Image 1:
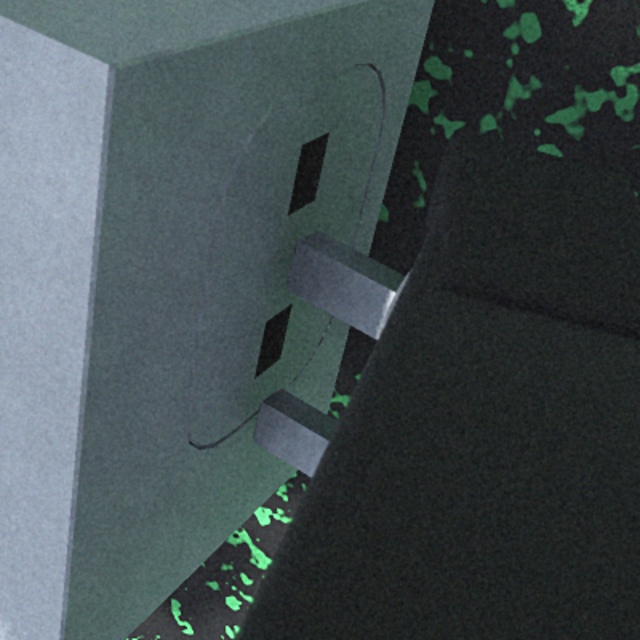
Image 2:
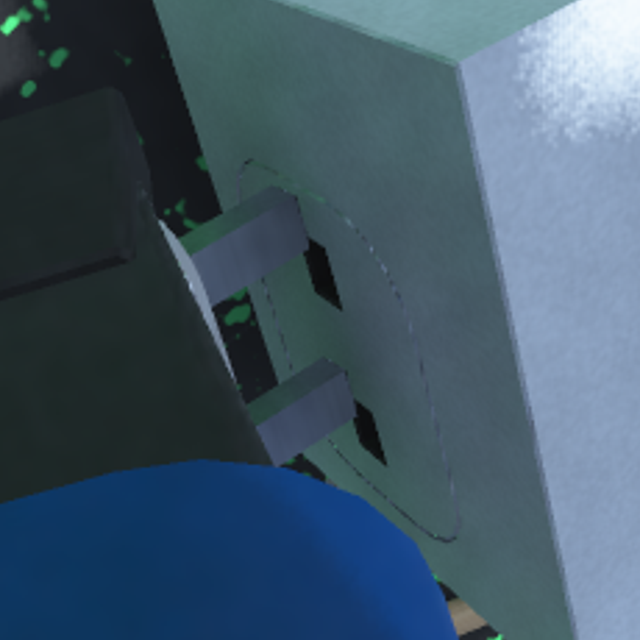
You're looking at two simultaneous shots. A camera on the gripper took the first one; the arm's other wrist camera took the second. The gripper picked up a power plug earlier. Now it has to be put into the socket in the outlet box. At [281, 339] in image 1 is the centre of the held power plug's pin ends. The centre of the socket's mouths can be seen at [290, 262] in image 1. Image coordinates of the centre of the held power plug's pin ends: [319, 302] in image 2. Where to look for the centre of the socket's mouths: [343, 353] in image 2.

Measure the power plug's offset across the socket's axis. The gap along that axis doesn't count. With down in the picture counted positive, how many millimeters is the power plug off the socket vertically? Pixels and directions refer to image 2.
-6.0 mm
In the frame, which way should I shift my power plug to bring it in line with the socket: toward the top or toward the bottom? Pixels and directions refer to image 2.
bottom
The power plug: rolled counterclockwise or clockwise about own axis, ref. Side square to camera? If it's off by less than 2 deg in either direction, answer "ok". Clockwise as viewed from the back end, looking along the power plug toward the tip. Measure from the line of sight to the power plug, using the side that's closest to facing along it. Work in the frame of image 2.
Clockwise
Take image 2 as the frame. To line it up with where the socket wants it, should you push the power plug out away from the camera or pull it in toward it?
Push out
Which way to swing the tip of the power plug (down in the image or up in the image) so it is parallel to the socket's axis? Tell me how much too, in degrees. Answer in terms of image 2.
Down, 3 deg
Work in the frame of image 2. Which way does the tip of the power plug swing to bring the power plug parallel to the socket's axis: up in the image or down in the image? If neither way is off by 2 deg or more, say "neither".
Down
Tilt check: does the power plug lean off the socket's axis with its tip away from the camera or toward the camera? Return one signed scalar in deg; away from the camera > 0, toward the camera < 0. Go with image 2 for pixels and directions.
4
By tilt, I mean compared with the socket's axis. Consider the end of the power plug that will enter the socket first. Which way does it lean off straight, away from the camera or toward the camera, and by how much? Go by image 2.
Away from the camera, 4°
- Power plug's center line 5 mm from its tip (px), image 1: [315, 359]
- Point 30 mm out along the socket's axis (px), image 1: [527, 375]
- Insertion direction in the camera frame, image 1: [-0.88, -0.43, 0.17]
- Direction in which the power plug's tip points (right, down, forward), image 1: [-0.85, -0.47, 0.24]
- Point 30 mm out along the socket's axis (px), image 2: [107, 485]
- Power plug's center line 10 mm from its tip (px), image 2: [243, 349]
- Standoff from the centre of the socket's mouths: 1.9 mm
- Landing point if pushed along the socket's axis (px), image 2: [334, 294]
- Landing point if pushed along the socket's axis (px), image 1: [267, 332]
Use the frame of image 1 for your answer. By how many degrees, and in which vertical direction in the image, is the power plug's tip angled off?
3° up
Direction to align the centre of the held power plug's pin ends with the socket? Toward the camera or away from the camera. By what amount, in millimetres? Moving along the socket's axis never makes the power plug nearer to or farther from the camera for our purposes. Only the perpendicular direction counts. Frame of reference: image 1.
Toward, 3.2 mm
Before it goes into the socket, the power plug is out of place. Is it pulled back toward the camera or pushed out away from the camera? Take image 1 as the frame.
Pushed out
